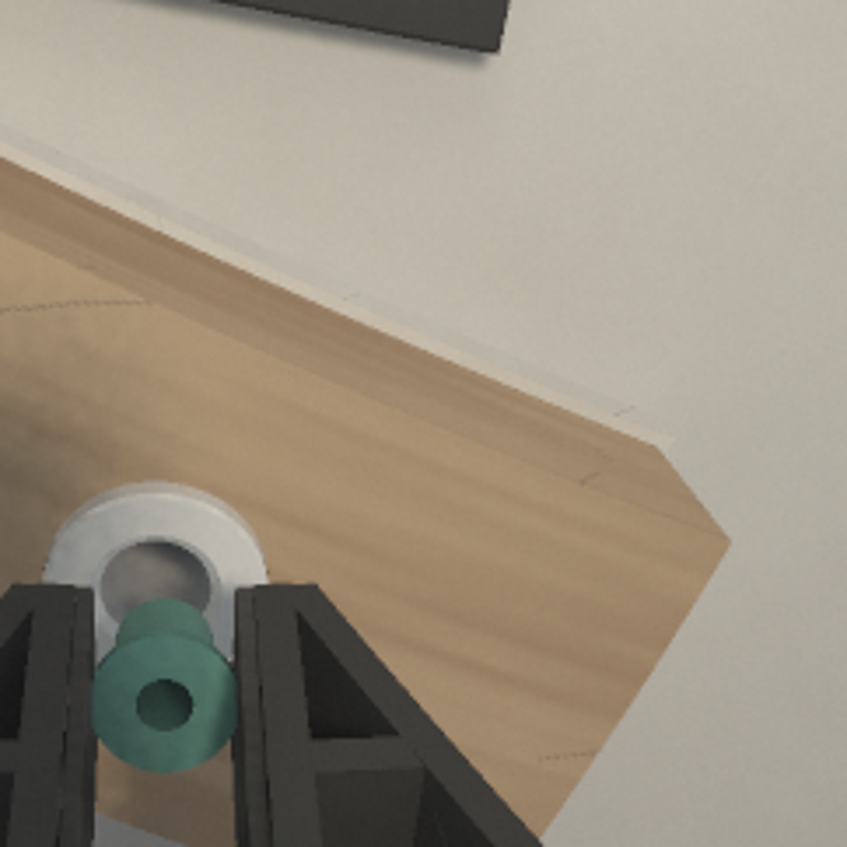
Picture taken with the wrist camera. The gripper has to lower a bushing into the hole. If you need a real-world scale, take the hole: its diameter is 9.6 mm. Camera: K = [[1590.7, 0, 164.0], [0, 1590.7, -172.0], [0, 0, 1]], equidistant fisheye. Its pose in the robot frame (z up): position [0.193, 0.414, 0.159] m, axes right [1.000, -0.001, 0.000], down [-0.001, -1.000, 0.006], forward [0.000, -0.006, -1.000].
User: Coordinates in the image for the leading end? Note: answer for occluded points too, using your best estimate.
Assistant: (164, 644)
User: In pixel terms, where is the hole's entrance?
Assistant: (155, 593)
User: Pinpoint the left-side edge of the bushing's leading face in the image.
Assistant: (115, 643)
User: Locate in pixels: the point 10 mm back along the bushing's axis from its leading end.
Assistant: (164, 680)
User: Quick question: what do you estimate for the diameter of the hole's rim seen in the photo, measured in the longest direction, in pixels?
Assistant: 112
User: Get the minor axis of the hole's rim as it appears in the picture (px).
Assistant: 95
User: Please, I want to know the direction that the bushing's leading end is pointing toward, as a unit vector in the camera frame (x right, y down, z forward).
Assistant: [0.00, 0.23, 0.97]
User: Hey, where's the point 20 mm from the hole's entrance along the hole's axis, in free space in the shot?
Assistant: (153, 714)
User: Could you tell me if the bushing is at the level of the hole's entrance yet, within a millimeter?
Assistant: No
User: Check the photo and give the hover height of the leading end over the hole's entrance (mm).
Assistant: 10
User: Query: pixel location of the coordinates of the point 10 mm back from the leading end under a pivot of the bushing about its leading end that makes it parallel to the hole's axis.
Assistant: (164, 708)
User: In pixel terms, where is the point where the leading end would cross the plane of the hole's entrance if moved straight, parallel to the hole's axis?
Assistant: (164, 588)
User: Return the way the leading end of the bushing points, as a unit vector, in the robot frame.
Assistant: [0.00, -0.24, -0.97]
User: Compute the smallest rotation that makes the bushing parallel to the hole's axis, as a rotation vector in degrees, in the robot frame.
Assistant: [14, 0, 0]
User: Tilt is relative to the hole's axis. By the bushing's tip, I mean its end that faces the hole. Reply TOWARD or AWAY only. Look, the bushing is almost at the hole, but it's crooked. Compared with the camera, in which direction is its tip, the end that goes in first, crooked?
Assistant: AWAY
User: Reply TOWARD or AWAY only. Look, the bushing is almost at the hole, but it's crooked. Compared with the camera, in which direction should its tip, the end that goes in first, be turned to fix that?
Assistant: TOWARD
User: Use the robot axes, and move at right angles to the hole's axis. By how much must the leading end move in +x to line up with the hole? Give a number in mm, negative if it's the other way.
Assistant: -1
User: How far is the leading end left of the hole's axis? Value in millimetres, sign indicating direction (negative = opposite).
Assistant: -1
